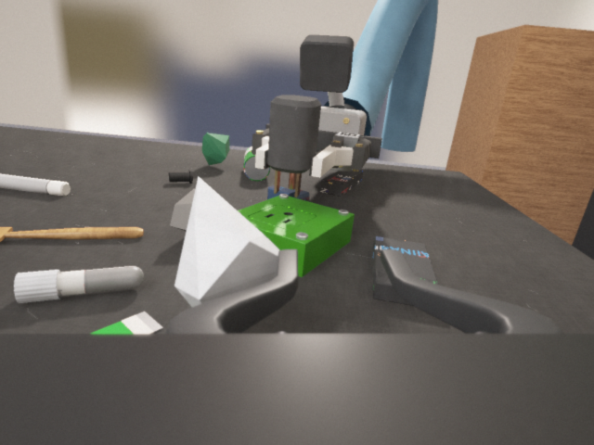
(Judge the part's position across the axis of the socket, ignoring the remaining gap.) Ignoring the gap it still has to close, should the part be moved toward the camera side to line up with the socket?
Yes

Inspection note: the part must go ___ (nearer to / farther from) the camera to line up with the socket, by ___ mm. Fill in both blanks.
Nearer to, 3.3 mm

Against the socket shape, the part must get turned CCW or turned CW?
CW

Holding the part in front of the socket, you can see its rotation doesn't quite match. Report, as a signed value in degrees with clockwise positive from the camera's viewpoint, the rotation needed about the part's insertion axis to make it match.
+17 degrees

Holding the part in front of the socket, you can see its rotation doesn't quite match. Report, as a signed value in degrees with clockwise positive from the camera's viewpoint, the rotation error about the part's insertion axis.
-17 degrees

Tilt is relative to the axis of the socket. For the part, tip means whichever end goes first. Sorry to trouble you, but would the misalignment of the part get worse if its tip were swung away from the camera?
Yes

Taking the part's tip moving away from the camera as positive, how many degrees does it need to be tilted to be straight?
-3°

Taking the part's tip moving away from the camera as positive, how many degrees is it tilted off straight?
3°

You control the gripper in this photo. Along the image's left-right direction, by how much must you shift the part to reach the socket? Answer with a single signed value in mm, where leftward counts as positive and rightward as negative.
+2.4 mm

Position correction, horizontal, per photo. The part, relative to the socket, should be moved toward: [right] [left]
Left
